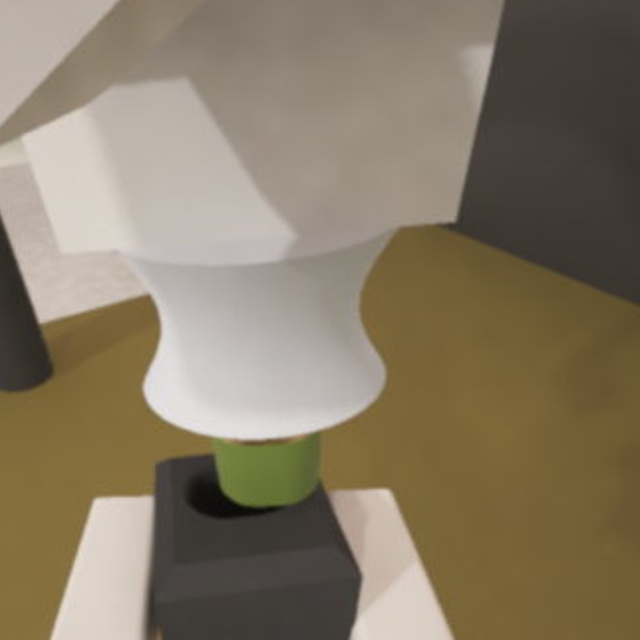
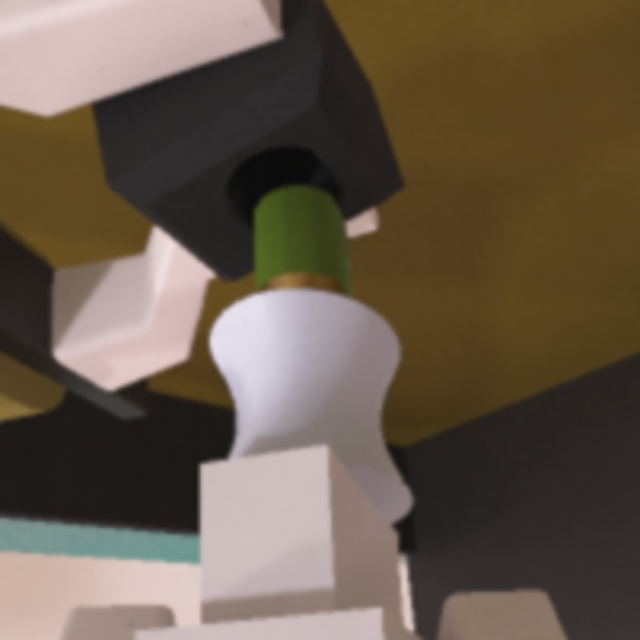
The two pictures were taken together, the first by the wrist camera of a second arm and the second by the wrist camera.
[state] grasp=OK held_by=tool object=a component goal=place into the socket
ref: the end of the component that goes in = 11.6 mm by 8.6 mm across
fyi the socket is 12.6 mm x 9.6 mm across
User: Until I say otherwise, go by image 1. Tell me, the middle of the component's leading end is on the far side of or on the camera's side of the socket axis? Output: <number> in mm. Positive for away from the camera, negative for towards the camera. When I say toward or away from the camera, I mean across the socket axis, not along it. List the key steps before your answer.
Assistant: Image 1: tip at x=268, y=477, socket at x=240, y=486
Image 2: tip at x=301, y=222, socket at x=285, y=195
Let g be the gap along the axis, d the offset away from image 1's camera, and s the offset to the right in image 1
s ≈ 3.4 mm
In image 1 it looks 0.9 mm out along the axis: 0.78 g + 0.63 d - 0.02 s = 0.9
In image 2 it looks 0.9 mm across the axis (right is positive): 0.99 d + 0.16 s = 0.9
Solving: g = 1.0 mm, d = 0.4 mm
Answer: 0.4

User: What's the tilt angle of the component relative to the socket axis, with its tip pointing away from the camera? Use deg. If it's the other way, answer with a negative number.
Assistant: 11

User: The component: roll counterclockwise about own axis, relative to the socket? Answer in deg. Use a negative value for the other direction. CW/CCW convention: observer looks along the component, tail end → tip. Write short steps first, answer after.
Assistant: Across its tip, its midline runs from x=222, y=479 to x=315, y=475
Matched to the socket, that would run from x=223, y=485 to x=314, y=470
So it's rolled about 9° clockwise
Answer: -9

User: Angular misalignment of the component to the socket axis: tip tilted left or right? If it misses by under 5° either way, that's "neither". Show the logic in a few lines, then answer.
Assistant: Tip at x=268, y=477
30 mm back along its center line: x=252, y=212
If it were straight, that would be at x=269, y=192
The difference has a component of 18.6 px left
At about 12.8 px/mm, that's 18.6 / 12.8 = 1.5 mm
Its tail end leans asin(1.5 / 30) = 3° that way, so its tip points right
Answer: neither

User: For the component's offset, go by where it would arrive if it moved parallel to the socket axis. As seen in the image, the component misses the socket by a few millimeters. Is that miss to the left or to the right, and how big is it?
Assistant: To the right, 3.4 mm

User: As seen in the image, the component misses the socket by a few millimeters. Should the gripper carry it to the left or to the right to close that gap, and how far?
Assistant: To the left, 3.4 mm

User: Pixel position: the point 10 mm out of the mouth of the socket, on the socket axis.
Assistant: x=237, y=413

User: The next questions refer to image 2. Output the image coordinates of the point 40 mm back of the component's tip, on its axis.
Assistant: x=318, y=612

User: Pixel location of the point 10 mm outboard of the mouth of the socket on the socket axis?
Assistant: x=308, y=280

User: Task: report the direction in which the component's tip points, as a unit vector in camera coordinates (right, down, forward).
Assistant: [-0.04, -0.95, 0.30]

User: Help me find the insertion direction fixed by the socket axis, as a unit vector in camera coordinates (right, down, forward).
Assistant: [-0.23, -0.92, 0.31]

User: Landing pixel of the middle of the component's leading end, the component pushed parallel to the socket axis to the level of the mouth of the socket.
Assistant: x=299, y=214

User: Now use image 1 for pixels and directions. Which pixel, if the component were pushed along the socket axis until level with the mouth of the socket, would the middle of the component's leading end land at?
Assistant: x=268, y=484
